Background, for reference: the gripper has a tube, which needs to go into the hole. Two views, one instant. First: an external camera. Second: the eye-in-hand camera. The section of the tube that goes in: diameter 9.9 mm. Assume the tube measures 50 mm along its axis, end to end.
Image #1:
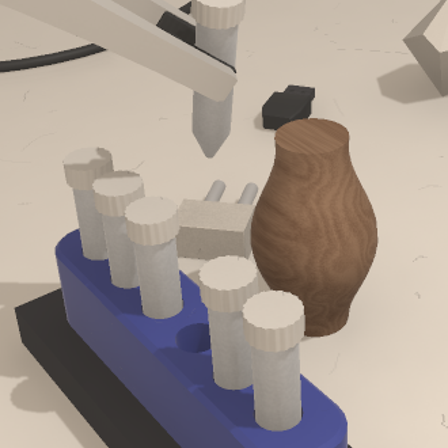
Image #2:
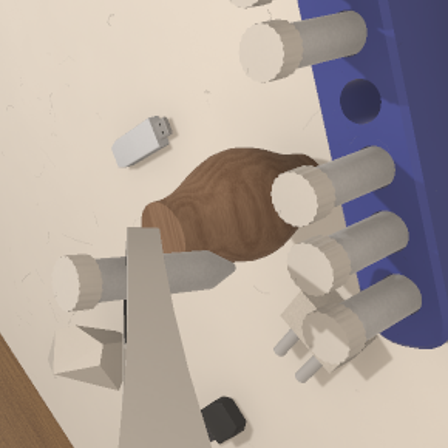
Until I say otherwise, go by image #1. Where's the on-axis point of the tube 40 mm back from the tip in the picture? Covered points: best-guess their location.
(216, 28)
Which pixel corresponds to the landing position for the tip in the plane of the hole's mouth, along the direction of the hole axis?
(216, 233)
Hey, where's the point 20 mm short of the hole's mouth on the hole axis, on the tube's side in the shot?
(190, 269)
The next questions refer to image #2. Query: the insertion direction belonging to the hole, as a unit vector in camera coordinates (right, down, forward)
[0.84, -0.28, 0.47]
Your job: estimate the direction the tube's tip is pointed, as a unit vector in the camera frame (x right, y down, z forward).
[0.86, -0.03, 0.51]
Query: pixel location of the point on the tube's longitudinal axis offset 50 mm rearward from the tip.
(65, 283)
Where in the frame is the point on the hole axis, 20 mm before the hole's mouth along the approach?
(302, 119)
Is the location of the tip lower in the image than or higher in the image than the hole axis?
Lower
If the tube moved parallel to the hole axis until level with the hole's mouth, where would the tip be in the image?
(296, 238)
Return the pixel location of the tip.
(232, 267)
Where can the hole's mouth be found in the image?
(359, 101)
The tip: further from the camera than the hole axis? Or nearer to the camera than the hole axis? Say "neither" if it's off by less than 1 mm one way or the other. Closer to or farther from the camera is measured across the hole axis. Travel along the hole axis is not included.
Further
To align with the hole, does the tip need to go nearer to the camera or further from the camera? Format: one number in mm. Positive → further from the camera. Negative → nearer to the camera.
-34.8
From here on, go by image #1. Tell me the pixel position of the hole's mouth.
(197, 337)
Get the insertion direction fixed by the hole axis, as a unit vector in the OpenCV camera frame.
[0.03, 0.86, 0.51]
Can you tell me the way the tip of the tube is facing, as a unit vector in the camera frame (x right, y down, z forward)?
[-0.10, 0.72, 0.68]
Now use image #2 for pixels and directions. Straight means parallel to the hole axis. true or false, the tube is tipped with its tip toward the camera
false
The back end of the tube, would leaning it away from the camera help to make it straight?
Yes
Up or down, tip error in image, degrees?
Down 14°
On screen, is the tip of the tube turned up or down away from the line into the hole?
down
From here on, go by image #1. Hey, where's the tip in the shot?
(209, 155)
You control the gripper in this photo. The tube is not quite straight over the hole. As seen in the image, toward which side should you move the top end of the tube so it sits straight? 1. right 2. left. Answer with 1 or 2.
2
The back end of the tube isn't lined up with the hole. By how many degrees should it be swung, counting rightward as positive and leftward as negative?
-6°
